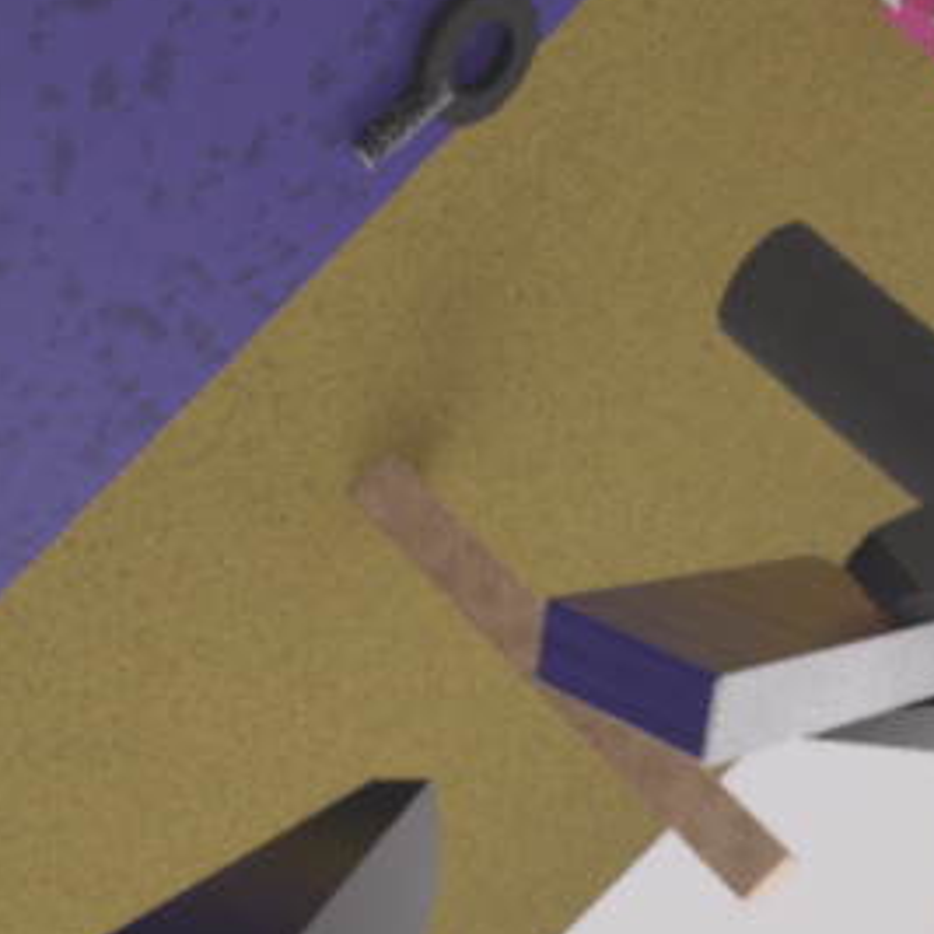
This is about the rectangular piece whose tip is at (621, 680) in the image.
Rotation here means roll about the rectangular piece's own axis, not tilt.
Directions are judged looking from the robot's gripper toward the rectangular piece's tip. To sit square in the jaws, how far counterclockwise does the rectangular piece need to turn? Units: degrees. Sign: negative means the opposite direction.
30
